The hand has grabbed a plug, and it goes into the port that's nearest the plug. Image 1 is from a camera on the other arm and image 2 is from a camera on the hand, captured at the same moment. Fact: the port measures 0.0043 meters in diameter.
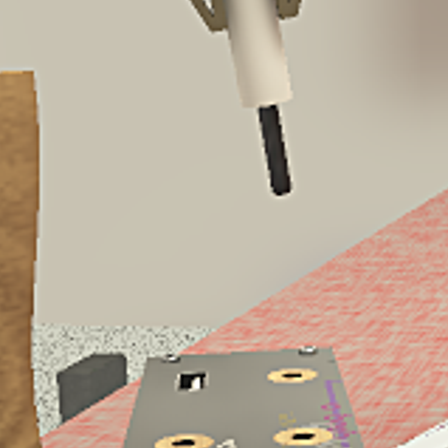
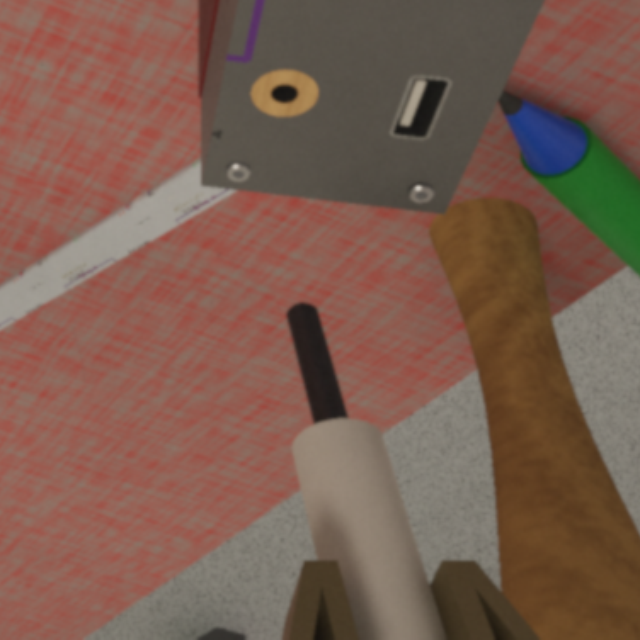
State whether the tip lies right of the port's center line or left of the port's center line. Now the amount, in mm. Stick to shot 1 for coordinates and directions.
0 mm
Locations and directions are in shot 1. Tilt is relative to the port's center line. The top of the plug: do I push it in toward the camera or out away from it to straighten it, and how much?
Out away from the camera, 5 degrees
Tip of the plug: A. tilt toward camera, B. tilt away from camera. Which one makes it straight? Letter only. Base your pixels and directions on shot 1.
A
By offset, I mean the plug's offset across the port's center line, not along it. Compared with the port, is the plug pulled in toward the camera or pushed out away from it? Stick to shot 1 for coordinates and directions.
Pushed out
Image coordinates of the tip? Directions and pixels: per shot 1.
(282, 193)
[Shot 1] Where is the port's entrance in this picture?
(292, 375)
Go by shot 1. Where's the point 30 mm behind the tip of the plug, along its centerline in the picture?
(255, 38)
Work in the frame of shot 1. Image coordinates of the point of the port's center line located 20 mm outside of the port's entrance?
(287, 277)
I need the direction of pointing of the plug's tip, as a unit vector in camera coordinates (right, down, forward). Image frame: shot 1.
[0.17, 0.92, 0.34]
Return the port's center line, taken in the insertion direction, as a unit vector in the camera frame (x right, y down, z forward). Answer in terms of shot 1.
[0.05, 0.97, 0.25]
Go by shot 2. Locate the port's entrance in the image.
(284, 93)
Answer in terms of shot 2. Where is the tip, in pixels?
(300, 309)
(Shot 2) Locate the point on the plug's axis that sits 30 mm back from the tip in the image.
(367, 557)
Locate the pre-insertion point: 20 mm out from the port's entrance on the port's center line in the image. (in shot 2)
(294, 195)
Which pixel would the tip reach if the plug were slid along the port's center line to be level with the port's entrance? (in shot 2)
(282, 104)
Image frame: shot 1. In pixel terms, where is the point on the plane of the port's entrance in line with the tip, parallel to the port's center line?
(291, 372)
